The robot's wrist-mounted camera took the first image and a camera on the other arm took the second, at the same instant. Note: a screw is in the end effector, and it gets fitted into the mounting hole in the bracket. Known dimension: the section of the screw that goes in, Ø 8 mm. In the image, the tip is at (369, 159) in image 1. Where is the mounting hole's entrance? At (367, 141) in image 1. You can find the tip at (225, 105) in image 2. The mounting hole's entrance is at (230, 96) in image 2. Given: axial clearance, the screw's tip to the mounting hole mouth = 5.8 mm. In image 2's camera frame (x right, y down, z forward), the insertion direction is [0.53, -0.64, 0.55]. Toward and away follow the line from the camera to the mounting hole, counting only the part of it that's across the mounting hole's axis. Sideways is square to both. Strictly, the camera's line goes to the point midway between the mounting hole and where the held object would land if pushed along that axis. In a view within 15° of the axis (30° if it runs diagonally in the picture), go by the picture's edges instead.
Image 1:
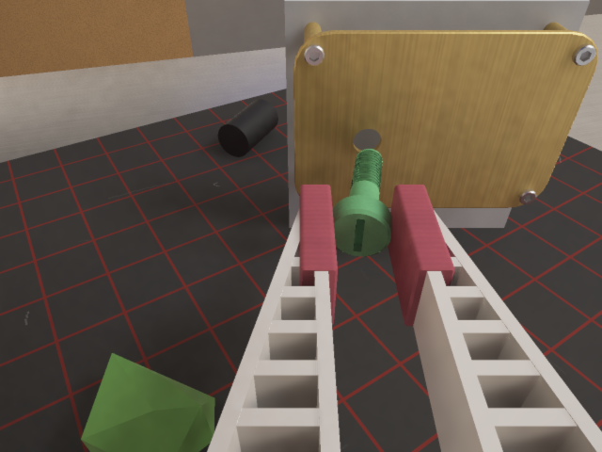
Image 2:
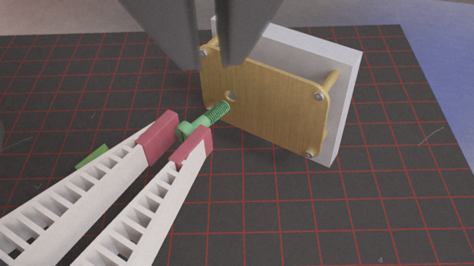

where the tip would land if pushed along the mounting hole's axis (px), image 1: (366, 149)
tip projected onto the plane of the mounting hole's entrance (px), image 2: (230, 99)
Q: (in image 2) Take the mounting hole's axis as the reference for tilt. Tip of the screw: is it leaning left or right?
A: Right.
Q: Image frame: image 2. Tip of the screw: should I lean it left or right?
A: Left.
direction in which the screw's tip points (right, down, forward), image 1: [0.18, -0.64, 0.74]
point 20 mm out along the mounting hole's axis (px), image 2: (211, 116)
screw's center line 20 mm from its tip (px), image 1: (363, 200)
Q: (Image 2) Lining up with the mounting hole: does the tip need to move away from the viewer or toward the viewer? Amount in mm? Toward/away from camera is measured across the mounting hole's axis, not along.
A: 2 mm toward
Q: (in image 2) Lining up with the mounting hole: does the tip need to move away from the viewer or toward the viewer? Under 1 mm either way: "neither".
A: toward
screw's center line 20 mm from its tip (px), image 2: (201, 124)
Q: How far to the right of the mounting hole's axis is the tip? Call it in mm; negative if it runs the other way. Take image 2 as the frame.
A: +2
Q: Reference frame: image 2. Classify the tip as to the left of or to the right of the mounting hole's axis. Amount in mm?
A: 2 mm right
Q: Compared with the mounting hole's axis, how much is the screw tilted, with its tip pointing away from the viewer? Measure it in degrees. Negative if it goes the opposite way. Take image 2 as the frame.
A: -6
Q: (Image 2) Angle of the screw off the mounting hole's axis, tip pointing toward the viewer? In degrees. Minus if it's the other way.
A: +6
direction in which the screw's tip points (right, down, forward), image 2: [0.68, -0.57, 0.46]
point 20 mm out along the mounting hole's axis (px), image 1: (375, 179)
